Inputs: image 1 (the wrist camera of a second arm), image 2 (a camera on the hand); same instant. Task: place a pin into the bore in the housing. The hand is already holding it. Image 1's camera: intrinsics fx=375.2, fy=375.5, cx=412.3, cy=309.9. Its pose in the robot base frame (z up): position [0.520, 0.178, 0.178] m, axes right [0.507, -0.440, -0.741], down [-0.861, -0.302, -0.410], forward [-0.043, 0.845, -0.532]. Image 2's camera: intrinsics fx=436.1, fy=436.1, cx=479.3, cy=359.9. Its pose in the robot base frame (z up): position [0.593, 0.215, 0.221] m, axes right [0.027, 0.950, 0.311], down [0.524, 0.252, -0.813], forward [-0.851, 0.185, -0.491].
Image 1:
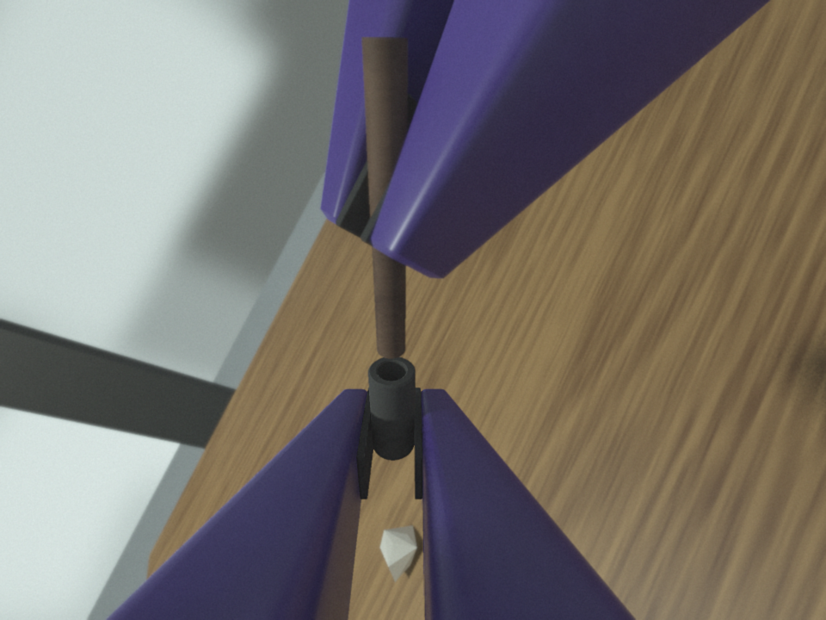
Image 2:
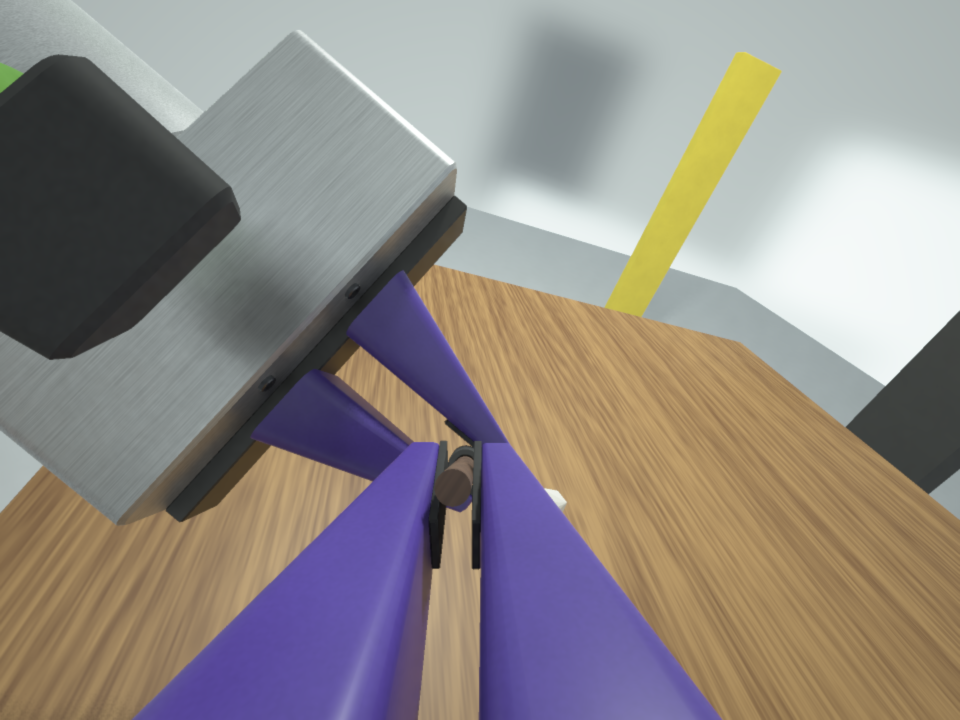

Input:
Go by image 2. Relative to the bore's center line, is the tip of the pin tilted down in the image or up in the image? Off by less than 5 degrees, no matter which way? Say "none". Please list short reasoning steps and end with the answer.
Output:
Tip at [465, 467]
50 mm back along its center line: [452, 487]
If it were straight, that would be at [463, 493]
The difference has a component of 6.4 px up in the image
At about 6.49 px/mm, that's 6.4 / 6.49 = 1.0 mm
Its tail end leans asin(1.0 / 50) = 1° that way, so its tip points down in the image
Answer: none
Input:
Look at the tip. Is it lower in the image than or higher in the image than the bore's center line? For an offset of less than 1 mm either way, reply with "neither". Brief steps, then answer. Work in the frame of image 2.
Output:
Tip at [465, 467], bore at [465, 465]
Gap along the axis ≈ 5.5 mm
Pushed straight in, it lands at [465, 465]
Its miss has a component of 0.1 px up in the image
Scale that way ≈ 3.6 px/mm
Offset = 0.1 / 3.6 = 0.0 mm
Answer: neither
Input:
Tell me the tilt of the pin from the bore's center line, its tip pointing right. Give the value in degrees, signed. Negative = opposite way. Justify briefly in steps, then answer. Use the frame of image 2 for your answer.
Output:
Tip at [465, 467]
50 mm back along its center line: [452, 487]
If it were straight, that would be at [463, 493]
The difference has a component of 10.5 px left
At about 6.28 px/mm, that's 10.5 / 6.28 = 1.7 mm
Its tail end leans asin(1.7 / 50) = 2° that way, so its tip points right
Answer: 2
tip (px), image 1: [391, 349]
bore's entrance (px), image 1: [391, 369]
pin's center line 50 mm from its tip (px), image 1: [385, 42]
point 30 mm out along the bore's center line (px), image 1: [388, 231]
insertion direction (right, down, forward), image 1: [-0.01, 0.85, 0.53]
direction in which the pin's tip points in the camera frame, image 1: [-0.02, 0.83, 0.56]
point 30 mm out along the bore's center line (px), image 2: [464, 477]
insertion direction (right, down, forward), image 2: [-0.03, 0.16, 0.99]
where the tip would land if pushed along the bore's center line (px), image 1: [391, 370]
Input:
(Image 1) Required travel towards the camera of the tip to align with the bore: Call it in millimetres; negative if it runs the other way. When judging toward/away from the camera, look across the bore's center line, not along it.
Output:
-0.1
